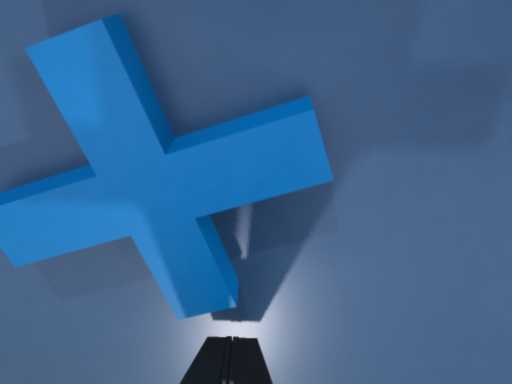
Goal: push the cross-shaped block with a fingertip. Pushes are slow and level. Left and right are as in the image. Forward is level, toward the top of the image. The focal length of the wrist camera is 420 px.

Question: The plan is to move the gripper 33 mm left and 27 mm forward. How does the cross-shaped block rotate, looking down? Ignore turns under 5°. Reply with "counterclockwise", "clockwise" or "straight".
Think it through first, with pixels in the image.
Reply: The push goes from (232, 346) to (125, 282).
In the image, it goes mostly left.
The center of mass is at (152, 187).
The push's line passes below the center of mass.
Pushing left, below the center of mass, turns it clockwise.
Answer: clockwise
